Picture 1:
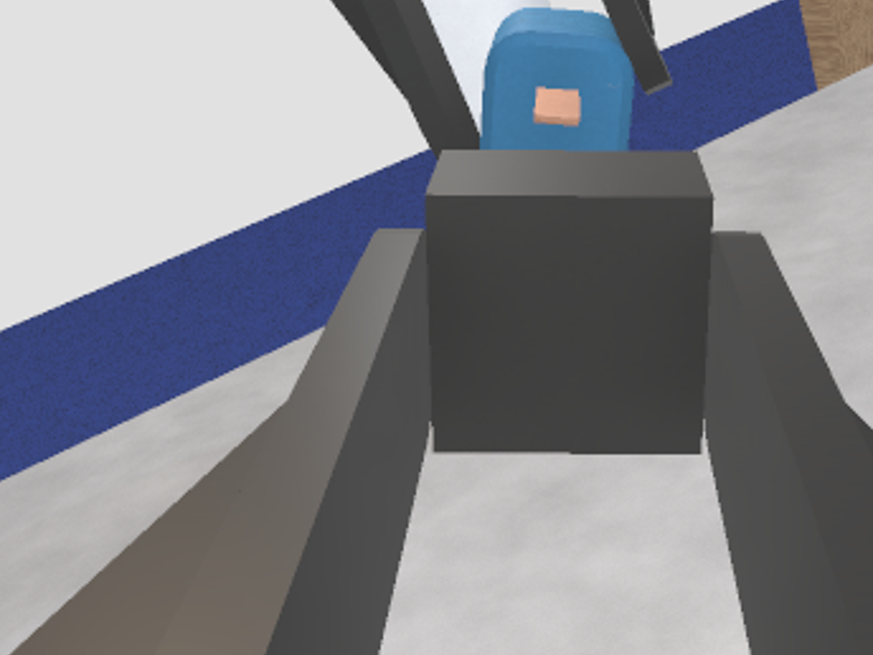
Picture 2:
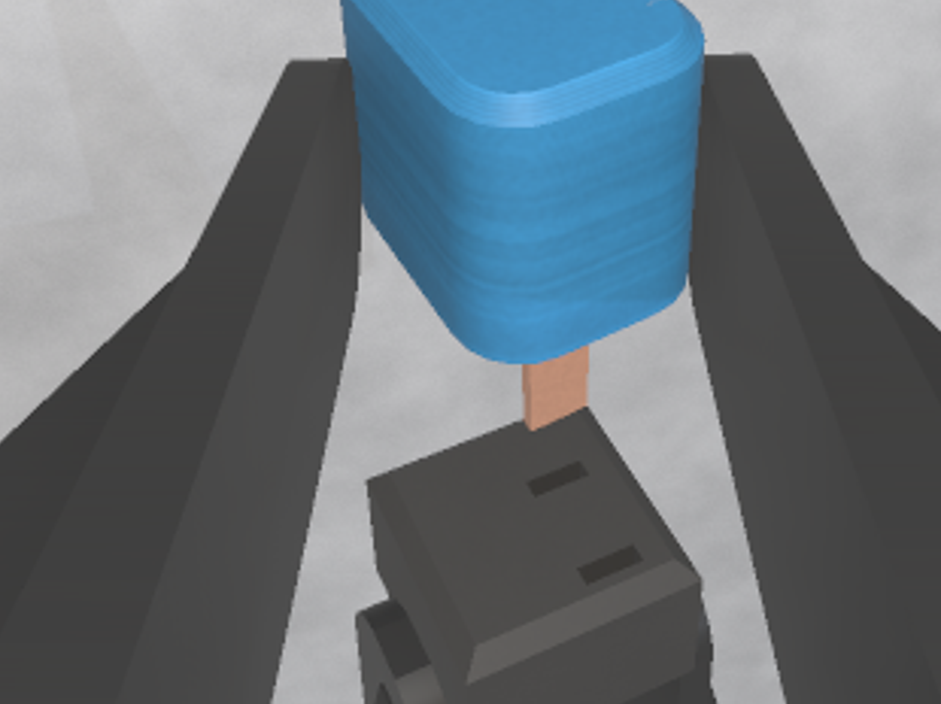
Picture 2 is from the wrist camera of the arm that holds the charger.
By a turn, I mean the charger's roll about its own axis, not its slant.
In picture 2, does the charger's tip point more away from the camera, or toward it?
Away
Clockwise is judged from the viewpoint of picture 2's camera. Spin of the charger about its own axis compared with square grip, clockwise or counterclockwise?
Counterclockwise
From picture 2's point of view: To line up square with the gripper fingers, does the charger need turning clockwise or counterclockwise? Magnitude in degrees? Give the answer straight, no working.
29° clockwise
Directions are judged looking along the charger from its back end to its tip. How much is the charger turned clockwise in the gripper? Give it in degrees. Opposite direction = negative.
-29
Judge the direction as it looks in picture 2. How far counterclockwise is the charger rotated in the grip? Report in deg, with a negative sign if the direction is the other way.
29
